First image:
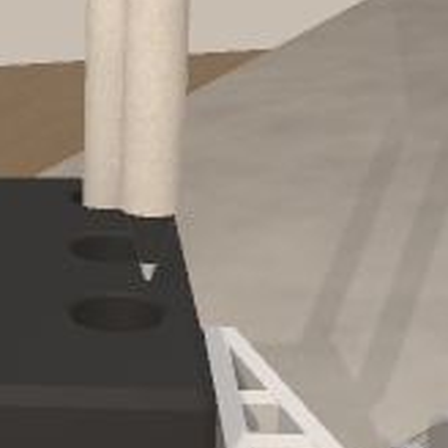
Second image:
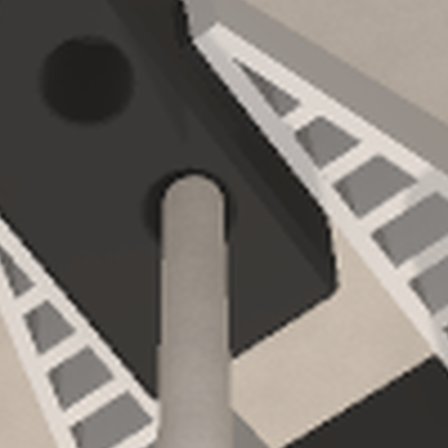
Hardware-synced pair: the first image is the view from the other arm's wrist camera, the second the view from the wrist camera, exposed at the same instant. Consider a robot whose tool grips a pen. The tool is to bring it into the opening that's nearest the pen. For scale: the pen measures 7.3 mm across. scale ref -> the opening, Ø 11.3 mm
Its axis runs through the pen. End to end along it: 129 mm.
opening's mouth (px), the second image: (188, 211)
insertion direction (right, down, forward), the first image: [0.01, 0.95, 0.31]
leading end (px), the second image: (193, 176)
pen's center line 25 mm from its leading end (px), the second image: (194, 256)
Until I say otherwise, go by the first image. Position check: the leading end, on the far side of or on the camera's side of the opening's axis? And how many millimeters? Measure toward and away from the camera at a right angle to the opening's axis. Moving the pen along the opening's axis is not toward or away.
4.5 mm to the far side
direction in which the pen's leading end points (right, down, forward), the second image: [0.08, -0.47, 0.88]
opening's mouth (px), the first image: (116, 310)
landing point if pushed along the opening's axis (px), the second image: (193, 170)
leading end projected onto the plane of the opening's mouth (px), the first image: (147, 297)
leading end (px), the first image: (147, 278)
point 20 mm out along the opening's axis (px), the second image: (188, 275)
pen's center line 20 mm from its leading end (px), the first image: (153, 117)
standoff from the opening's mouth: 2.4 mm
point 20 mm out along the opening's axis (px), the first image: (120, 147)
